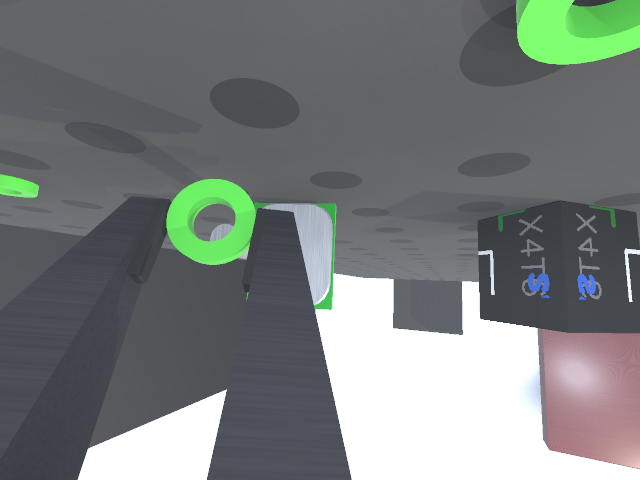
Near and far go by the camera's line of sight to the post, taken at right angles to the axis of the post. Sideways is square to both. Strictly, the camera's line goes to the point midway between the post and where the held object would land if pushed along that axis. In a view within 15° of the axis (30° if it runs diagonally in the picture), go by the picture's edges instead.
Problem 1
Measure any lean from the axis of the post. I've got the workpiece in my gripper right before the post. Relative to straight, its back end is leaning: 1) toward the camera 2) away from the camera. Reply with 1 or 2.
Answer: 1
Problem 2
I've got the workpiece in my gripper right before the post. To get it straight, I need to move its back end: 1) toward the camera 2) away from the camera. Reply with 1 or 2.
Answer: 2
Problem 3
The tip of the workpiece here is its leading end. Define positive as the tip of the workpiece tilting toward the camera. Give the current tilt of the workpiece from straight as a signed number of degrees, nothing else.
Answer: -9
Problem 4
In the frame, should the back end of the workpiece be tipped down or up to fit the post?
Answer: down
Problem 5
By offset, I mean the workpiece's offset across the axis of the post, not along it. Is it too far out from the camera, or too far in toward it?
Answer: Too far out from the camera, 2.3 mm.
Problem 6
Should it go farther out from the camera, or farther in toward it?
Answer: Farther in toward the camera, 2.3 mm.
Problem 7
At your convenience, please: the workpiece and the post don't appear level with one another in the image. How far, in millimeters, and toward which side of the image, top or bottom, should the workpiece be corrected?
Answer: Toward the bottom, 2.6 mm
